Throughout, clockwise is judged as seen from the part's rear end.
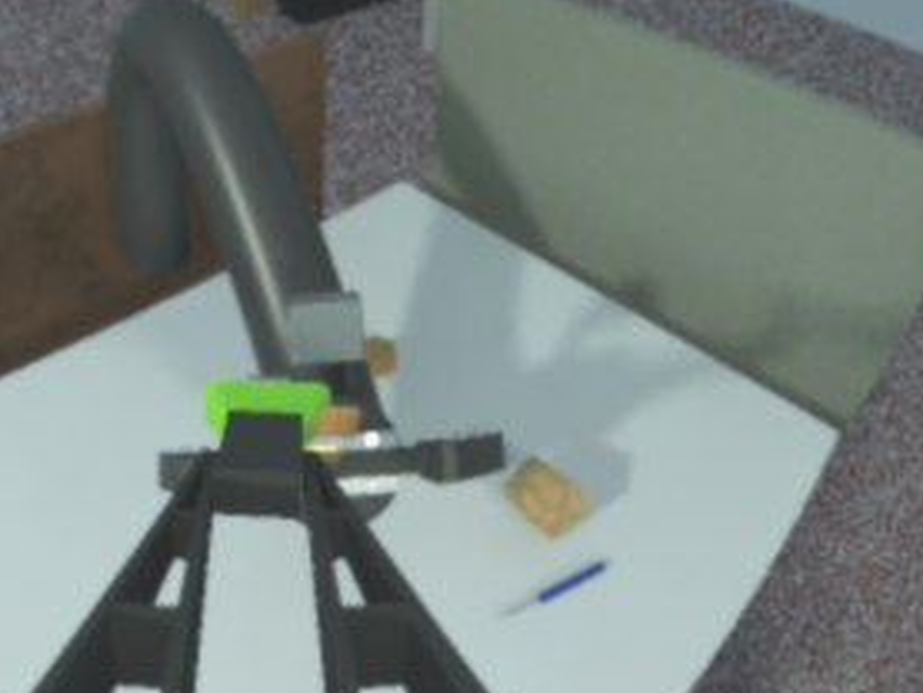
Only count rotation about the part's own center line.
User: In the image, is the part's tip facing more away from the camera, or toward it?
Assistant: away
